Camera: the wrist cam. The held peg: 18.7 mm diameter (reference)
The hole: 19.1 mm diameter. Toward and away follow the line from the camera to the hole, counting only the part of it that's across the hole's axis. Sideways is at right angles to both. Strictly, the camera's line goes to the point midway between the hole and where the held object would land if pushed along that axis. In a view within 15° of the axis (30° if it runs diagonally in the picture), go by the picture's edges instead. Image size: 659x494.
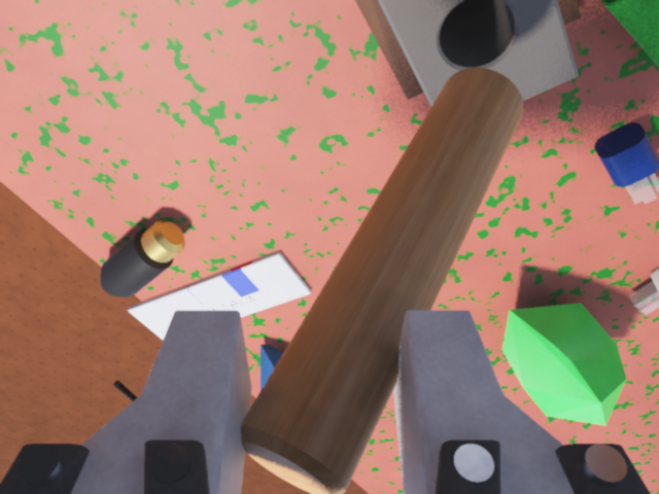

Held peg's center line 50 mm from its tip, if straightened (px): (541, 256)
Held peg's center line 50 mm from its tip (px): (396, 262)
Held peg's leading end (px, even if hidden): (484, 98)

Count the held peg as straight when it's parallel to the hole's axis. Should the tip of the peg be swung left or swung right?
It should be swung left.

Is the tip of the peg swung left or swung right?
It's swung right.
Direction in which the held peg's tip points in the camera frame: [0.46, -0.74, 0.50]
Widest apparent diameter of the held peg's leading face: 68 px
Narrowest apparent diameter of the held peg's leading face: 54 px

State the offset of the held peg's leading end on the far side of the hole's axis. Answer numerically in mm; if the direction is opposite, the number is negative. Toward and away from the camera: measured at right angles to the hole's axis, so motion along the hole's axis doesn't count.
1.4

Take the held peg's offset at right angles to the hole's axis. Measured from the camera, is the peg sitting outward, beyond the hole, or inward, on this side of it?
Outward
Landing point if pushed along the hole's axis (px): (464, 45)
